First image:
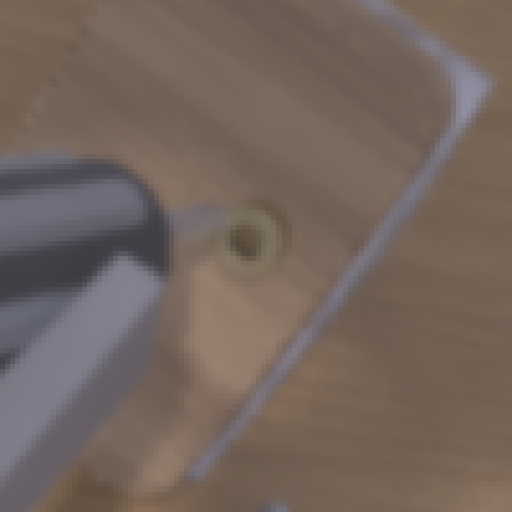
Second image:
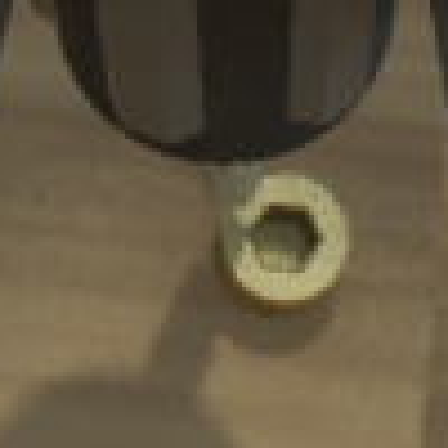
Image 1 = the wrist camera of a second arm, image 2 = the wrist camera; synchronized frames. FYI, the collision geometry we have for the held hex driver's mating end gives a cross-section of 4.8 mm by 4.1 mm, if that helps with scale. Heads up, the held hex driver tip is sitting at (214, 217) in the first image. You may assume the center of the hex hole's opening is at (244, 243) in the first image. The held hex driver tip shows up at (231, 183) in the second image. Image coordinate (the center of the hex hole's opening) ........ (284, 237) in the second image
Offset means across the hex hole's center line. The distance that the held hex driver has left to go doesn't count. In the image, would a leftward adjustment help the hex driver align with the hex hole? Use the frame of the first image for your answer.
No
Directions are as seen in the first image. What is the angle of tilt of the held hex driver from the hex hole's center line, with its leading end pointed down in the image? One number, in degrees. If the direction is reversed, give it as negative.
6
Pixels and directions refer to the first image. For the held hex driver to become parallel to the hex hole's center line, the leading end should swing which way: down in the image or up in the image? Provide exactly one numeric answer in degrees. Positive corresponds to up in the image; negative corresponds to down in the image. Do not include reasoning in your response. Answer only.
6
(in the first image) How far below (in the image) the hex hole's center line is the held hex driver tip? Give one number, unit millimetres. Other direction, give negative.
-4.9
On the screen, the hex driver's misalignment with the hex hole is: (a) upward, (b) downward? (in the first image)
(a) upward
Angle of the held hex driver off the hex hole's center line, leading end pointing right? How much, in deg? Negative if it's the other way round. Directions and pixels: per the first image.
3
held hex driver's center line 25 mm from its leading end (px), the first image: (147, 232)
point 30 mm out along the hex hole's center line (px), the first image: (177, 291)
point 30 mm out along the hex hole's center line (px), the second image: (331, 159)
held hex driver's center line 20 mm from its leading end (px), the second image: (228, 106)
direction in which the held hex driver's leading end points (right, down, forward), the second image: [0.00, 0.42, 0.91]
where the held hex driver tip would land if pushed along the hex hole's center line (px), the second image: (224, 198)
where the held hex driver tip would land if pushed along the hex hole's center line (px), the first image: (226, 209)
